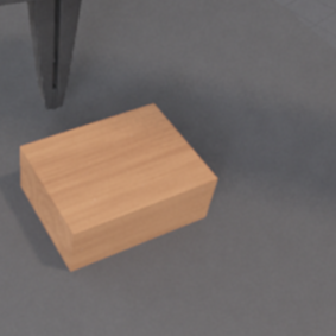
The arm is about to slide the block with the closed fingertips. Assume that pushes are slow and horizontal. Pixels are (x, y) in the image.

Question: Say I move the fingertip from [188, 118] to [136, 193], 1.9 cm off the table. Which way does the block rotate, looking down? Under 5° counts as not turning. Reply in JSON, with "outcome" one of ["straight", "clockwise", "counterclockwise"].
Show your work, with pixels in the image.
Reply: In the image, it goes mostly down.
The center of mass is at [114, 182]. Projected to the push's height, it's at [115, 178].
The push's line passes right of the center of mass.
Pushing down, right of the center of mass, turns it clockwise.
Answer: {"outcome": "clockwise"}
